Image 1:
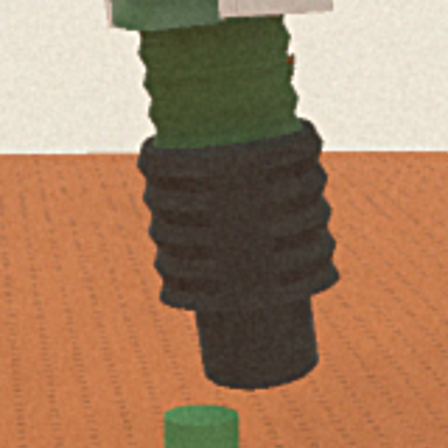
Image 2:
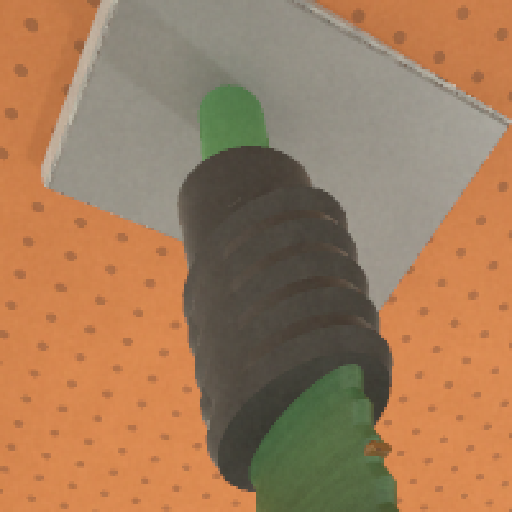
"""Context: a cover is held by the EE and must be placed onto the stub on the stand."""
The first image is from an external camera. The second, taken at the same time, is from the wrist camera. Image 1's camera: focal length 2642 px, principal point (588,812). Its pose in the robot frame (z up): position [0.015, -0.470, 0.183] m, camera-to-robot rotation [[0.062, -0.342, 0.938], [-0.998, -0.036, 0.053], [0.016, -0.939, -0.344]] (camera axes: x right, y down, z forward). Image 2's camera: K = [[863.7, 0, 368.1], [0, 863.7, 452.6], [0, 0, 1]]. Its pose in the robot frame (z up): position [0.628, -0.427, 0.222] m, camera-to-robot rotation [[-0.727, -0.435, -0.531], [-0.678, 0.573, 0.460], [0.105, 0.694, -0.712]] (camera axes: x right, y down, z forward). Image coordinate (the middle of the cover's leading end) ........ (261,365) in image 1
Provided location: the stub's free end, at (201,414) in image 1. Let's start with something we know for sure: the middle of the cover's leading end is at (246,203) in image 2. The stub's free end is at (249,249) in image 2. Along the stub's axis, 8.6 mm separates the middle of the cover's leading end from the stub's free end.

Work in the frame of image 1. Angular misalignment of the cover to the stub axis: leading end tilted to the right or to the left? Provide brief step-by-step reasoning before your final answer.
Leading end at (261,365)
50 mm back along its center line: (228,142)
If it were straight, that would be at (255,130)
The difference has a component of 27.5 px to the left
At about 4.86 px/mm, that's 27.5 / 4.86 = 5.7 mm
Its rear end leans asin(5.7 / 50) = 7° that way, so its leading end points to the right
So: right
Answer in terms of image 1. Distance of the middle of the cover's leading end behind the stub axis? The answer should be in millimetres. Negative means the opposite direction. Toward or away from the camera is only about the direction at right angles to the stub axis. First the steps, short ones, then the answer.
Image 1: leading end at (261,365), stub at (201,414)
Image 2: leading end at (246,203), stub at (249,249)
Let g be the gap along the axis, d the offset away from image 1's camera, and s the offset to the right in image 1
s ≈ 13.3 mm
In image 1 it looks 10.4 mm out along the axis: 0.96 g + 0.27 d = 10.4
In image 2 it looks 0.7 mm across the axis (right is positive): -0.84 d + 0.55 s = 0.7
Solving: g = 8.6 mm, d = 7.9 mm
So: 7.9
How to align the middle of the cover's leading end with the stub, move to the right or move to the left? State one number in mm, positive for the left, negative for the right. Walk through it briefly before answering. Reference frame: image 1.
Leading end at (261,365), stub at (201,414)
Gap along the axis ≈ 8.6 mm
Pushed straight on, it lands at (262,403)
Its miss has a component of 61.8 px to the right
Scale that way ≈ 4.67 px/mm
Offset = 61.8 / 4.67 = 13.2 mm
So: 13.2
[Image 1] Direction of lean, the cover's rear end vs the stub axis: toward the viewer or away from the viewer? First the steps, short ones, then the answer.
If it were straight, the cover would be seen about 75° from end-on
It's seen about 66° from end-on
Its rear end leans 75 - 66 = 9° toward the viewer, so its leading end points away from the viewer
So: toward
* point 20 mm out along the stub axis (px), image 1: (197,322)
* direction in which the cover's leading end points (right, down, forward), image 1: [0.07, 0.82, 0.56]
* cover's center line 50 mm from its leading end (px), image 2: (300,421)
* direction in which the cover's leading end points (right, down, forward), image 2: [-0.24, -0.82, 0.52]
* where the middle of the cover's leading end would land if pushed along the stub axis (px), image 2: (243,179)
